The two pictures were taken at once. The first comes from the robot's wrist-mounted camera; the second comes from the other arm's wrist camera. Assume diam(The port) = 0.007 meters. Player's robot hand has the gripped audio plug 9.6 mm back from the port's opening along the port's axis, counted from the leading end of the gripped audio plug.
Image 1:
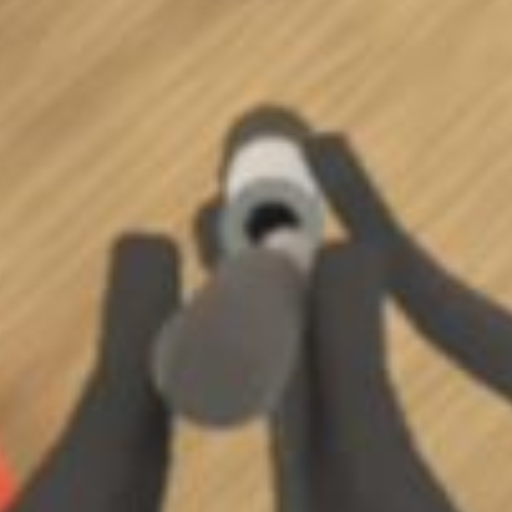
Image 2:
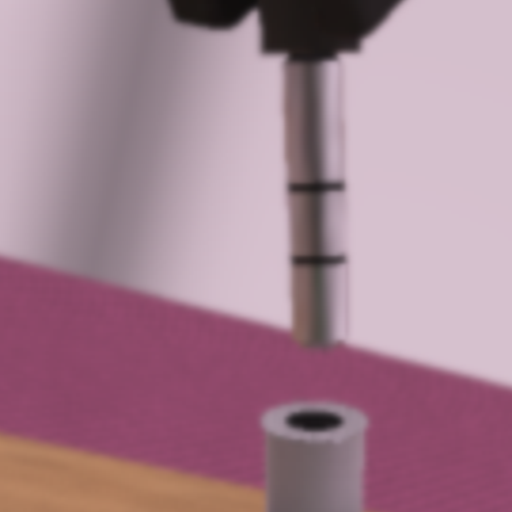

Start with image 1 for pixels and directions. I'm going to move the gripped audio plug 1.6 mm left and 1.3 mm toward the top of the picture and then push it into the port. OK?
Not yet. Swing the gripped audio plug's rear end 6° right and 5° toward the bottom of the picture, pivoting on its tip. Then make that move, and guide it straight in.
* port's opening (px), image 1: [273, 227]
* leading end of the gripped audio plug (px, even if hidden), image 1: [288, 256]
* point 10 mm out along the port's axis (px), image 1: [273, 246]
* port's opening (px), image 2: [314, 421]
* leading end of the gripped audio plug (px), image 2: [321, 346]
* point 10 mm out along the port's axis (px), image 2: [315, 337]
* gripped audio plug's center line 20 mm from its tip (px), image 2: [315, 156]
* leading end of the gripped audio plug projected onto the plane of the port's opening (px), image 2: [320, 427]
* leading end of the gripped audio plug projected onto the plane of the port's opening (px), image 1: [286, 238]
